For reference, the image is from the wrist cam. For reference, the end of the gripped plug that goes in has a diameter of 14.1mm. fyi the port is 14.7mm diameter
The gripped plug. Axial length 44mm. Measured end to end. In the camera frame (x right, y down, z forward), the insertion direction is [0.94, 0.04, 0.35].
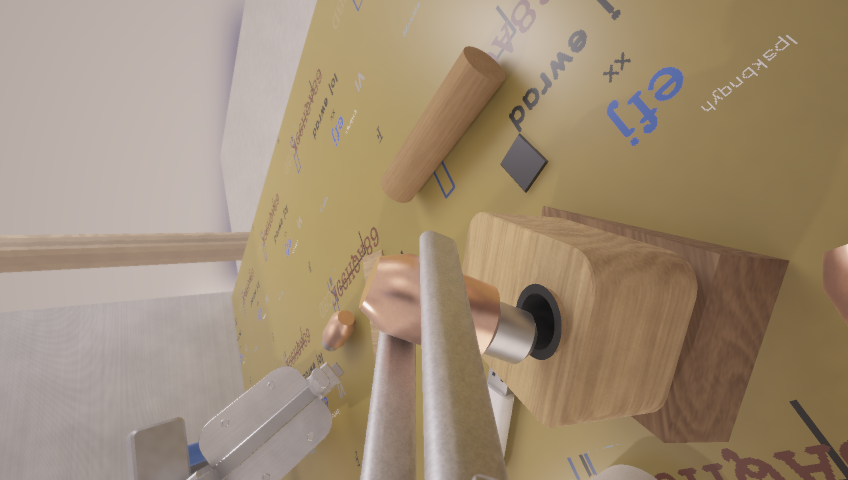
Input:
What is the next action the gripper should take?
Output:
Tilt the gripped plug's tail end 20.6 degrees toward the bottom of the picture and 3.5 degrees toward the viewer, pivoting on its tip. Move the gripped plug 4.7 mm toward the top of the picture and 1.5 mm toward the viewer. Then guide it straight in.
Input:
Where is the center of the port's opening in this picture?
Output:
[536, 321]
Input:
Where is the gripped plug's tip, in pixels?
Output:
[526, 339]
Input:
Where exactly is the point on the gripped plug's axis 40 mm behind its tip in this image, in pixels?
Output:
[385, 287]
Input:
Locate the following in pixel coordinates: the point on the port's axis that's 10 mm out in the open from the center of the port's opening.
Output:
[503, 322]
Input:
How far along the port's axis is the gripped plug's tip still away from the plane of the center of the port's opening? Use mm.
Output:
2.8 mm
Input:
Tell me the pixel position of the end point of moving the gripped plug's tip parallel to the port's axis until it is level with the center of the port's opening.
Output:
[535, 339]
